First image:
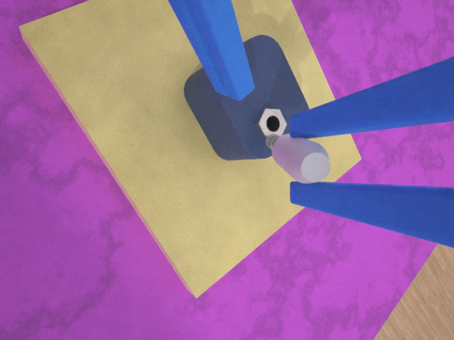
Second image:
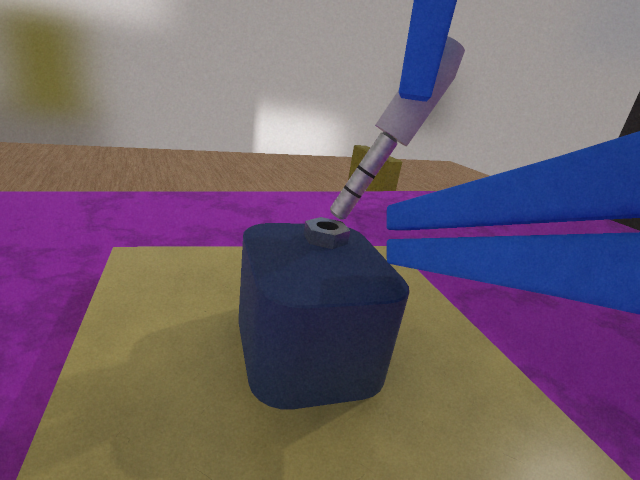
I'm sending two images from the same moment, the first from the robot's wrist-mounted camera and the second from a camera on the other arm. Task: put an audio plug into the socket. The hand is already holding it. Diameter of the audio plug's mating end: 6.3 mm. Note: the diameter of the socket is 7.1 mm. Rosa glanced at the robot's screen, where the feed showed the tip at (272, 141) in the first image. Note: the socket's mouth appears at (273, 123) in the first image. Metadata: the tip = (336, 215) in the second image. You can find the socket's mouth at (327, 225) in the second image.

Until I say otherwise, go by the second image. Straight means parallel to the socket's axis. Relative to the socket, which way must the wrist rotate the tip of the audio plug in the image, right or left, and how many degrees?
Right, 24.7 degrees
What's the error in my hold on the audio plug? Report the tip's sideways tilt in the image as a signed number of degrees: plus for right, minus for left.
-24.7°
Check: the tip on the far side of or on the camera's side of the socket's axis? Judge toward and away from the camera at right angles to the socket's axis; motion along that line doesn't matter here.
Far side
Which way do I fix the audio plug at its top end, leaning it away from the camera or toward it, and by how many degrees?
Toward the camera, 7.8°
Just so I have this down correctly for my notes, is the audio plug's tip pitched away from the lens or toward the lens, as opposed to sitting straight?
Toward
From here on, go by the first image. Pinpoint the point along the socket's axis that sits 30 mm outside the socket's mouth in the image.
(321, 113)
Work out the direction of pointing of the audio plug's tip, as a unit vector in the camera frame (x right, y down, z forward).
[-0.05, -0.20, 0.98]
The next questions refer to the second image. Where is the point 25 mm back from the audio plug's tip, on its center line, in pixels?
(381, 149)
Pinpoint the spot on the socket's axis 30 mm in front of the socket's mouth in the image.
(343, 126)
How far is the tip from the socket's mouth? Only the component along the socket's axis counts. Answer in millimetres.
1.1 mm
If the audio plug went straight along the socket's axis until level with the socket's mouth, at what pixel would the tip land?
(335, 218)
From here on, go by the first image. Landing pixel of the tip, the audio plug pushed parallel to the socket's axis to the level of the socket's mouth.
(271, 141)
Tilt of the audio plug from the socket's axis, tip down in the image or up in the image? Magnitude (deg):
6.7° up
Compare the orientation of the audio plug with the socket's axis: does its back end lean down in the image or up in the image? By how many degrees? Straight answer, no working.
6.7° down
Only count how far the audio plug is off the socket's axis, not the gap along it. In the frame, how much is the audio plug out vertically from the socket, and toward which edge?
7.3 mm, toward the bottom edge
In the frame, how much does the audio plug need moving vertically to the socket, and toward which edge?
7.3 mm, toward the top edge
